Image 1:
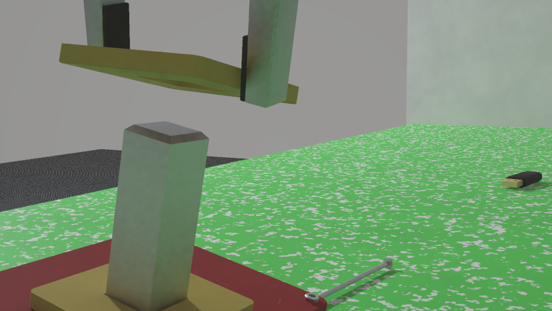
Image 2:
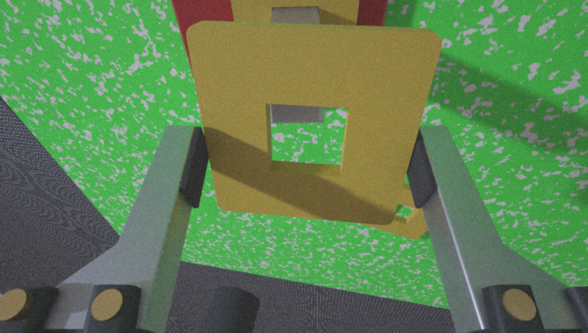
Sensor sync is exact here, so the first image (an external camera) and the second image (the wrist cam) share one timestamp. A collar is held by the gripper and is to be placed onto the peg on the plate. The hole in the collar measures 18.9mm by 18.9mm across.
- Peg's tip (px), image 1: (168, 128)
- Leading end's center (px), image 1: (182, 84)
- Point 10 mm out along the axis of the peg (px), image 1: (172, 95)
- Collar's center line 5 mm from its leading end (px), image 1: (184, 67)
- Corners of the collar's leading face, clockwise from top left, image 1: (54, 61), (195, 76), (299, 105), (172, 89)
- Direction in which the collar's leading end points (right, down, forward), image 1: [-0.16, 0.99, 0.02]
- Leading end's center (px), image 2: (307, 132)
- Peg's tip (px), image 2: (295, 102)
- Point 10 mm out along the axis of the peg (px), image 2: (294, 122)
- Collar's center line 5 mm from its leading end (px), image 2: (305, 141)
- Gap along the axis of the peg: 14 mm
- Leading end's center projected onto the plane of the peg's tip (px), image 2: (306, 102)
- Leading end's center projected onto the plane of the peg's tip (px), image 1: (176, 130)
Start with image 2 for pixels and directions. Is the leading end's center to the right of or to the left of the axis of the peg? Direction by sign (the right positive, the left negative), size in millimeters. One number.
3
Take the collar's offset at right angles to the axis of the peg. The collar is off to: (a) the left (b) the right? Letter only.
b
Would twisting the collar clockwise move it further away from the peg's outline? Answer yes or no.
Yes
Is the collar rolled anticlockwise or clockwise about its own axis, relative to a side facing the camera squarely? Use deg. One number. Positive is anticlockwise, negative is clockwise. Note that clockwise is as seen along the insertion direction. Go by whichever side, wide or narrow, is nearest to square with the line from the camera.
7
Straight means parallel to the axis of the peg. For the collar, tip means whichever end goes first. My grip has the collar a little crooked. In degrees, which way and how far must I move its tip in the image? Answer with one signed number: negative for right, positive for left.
6°
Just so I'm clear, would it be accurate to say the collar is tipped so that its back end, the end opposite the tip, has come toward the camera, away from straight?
Yes
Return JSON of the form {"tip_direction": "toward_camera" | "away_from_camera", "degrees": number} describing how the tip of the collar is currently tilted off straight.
{"tip_direction": "away_from_camera", "degrees": 10}
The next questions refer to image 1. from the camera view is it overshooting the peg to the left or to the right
to the right
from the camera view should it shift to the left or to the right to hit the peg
to the left
